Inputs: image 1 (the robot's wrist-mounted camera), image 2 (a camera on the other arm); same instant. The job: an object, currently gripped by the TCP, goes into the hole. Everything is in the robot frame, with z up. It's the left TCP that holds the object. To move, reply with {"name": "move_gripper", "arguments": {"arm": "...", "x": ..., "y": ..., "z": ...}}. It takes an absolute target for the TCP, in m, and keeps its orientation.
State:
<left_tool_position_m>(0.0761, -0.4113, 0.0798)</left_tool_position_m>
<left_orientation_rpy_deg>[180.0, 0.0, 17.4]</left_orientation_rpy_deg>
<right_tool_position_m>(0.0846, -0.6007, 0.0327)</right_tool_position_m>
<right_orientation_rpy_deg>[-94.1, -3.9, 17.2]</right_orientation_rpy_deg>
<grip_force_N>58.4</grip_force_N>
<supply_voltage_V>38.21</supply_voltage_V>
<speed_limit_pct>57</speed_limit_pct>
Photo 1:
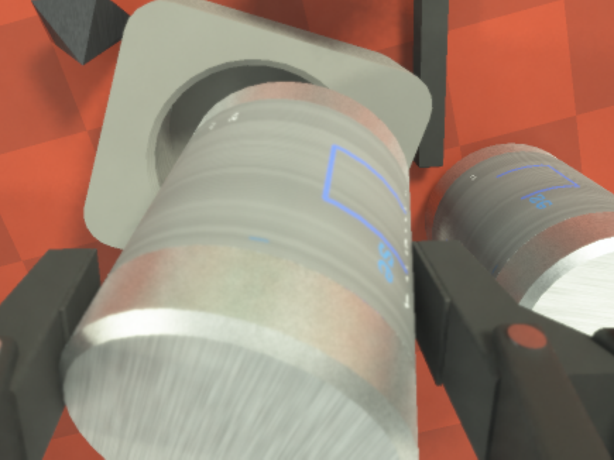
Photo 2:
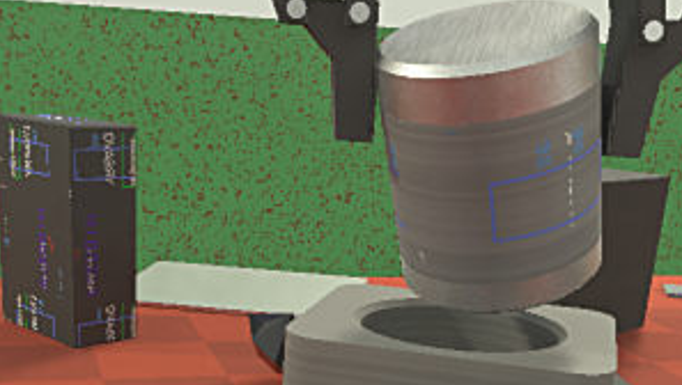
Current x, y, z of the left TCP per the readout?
(0.0761, -0.4113, 0.0798)
